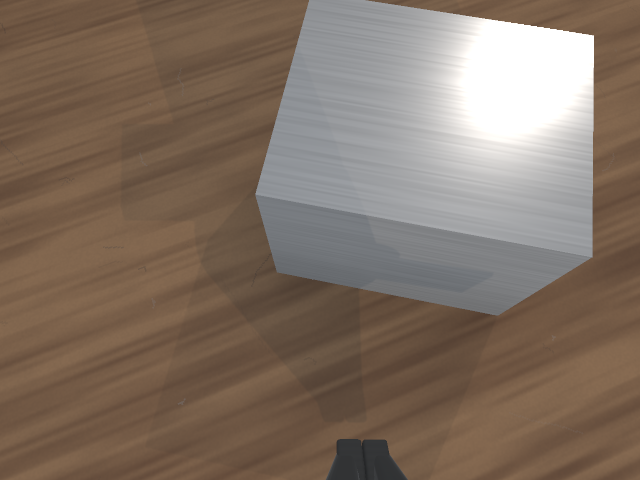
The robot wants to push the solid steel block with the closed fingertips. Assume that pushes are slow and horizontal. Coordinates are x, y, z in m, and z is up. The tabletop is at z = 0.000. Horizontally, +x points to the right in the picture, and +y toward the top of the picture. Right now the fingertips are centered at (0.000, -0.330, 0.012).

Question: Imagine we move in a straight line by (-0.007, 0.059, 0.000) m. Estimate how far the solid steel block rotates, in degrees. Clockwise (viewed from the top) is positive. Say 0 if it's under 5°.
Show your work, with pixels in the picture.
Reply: The push goes from (361, 462) to (331, 234).
In the picture, it goes mostly up.
The center of mass is at (413, 170). Projected to the push's height, it's at (405, 194).
The push's line passes left of the center of mass.
Pushing up, left of the center of mass, turns it clockwise.
Answer: 17

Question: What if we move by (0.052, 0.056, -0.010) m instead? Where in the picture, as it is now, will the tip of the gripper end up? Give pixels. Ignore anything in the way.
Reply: (524, 256)

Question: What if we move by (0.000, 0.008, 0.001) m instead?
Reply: (360, 426)
